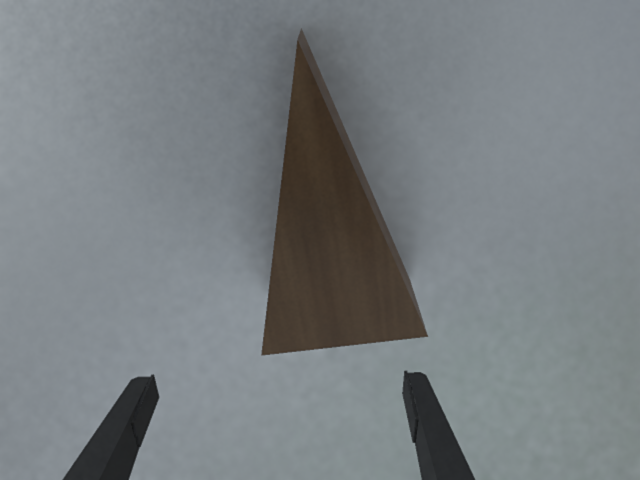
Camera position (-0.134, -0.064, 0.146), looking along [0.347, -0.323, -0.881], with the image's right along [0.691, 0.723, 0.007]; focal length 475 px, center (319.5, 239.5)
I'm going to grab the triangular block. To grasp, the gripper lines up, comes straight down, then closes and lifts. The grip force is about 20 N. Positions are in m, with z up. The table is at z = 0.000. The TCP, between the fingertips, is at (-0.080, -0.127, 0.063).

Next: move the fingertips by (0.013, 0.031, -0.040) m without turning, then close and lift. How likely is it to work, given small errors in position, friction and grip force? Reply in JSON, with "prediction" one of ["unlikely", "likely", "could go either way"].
{"prediction": "unlikely"}
